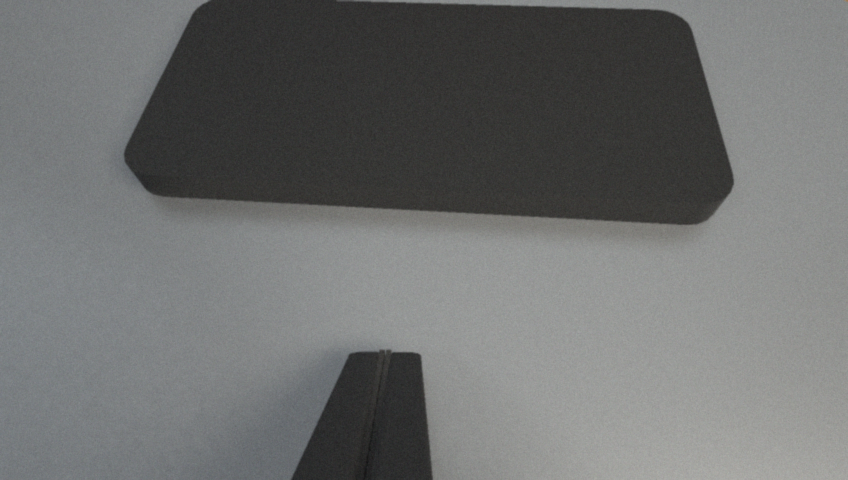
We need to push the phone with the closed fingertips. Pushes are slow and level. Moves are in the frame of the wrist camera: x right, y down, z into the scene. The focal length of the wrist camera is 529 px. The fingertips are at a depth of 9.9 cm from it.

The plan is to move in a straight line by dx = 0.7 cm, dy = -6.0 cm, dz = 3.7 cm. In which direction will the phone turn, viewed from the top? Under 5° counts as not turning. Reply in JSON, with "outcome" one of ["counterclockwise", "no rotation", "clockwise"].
{"outcome": "no rotation"}

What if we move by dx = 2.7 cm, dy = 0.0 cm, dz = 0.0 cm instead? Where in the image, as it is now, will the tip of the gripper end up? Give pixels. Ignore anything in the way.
(530, 362)
